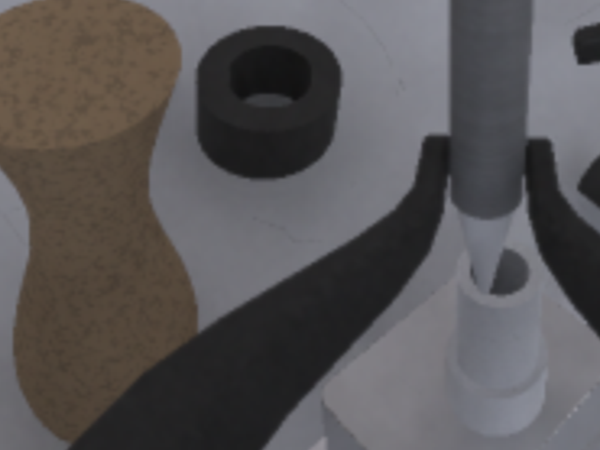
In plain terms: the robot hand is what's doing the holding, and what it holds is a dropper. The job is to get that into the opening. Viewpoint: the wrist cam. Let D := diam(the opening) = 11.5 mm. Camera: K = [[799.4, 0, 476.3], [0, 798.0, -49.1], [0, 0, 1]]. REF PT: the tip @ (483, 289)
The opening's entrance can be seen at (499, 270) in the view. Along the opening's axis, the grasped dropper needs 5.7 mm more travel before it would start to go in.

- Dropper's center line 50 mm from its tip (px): (489, 58)
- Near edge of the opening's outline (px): (499, 295)
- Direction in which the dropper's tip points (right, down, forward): [-0.01, 0.89, 0.46]
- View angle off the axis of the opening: 41°
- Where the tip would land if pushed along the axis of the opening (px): (483, 310)
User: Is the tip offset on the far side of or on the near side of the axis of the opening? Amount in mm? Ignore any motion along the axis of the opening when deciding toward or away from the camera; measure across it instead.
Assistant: Near side, 9.2 mm
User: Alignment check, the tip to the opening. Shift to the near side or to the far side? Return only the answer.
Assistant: Far side
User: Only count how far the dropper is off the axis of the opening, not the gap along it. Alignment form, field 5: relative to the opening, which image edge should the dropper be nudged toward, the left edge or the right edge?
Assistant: Right edge
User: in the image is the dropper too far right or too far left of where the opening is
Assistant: too far left
